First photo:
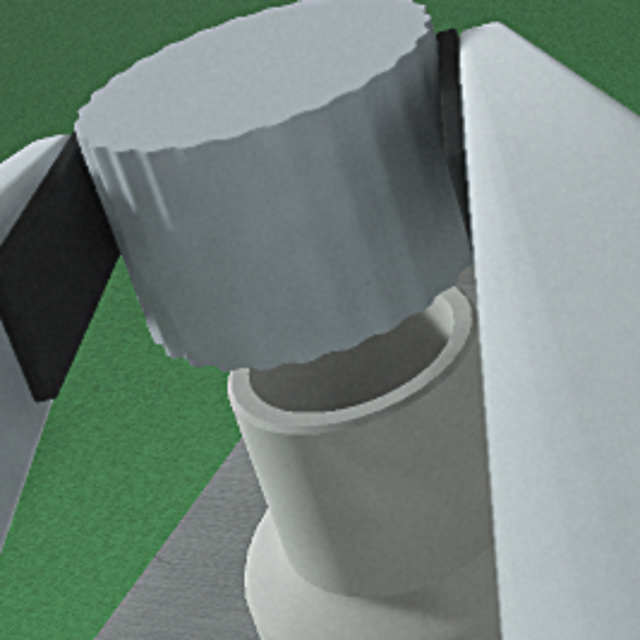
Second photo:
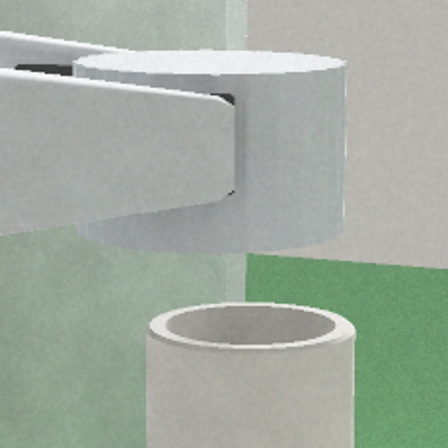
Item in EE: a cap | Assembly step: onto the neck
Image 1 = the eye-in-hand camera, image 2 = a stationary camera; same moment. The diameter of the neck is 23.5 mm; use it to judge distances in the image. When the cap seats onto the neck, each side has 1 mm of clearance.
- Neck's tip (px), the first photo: (350, 343)
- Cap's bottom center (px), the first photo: (317, 261)
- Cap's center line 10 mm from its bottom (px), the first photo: (283, 156)
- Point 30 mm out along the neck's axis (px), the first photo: (252, 39)
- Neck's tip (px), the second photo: (250, 324)
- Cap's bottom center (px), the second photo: (210, 228)
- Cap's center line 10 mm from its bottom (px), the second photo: (210, 138)
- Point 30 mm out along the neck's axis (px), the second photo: (251, 55)
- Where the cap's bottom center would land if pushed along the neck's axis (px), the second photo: (210, 325)
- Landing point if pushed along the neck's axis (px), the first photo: (353, 370)
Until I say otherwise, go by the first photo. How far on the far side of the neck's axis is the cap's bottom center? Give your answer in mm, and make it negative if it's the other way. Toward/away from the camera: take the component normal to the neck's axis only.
-4
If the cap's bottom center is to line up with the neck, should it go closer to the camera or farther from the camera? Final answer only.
Farther
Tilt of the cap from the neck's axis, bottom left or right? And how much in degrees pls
0 degrees
